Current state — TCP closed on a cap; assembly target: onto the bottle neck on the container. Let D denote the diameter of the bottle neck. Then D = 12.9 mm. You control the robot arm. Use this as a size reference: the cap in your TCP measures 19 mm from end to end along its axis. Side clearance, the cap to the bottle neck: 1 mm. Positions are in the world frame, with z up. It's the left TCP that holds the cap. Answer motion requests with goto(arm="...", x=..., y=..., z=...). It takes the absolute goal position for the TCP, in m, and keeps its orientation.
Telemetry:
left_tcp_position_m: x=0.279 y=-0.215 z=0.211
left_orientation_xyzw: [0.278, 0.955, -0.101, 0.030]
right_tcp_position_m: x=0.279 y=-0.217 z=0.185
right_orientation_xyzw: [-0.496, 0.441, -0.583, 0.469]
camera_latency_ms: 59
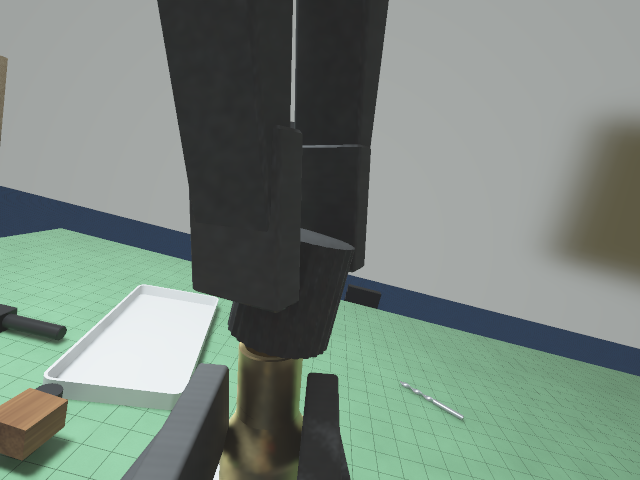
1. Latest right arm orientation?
[-0.496, 0.441, -0.583, 0.469]
